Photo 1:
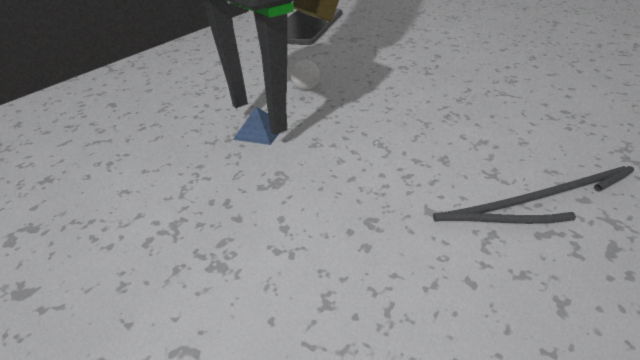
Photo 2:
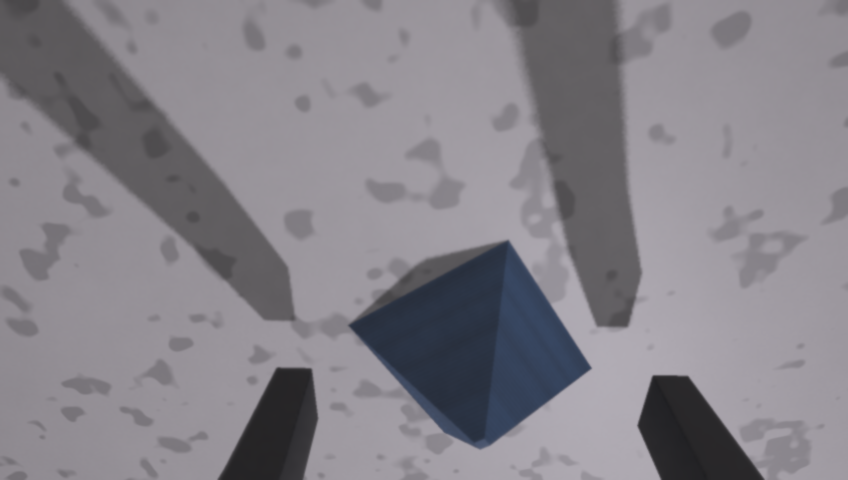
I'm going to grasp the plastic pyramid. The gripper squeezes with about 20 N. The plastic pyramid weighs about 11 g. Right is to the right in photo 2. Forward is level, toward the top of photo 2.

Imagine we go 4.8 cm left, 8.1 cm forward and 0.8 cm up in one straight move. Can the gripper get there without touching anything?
Yes
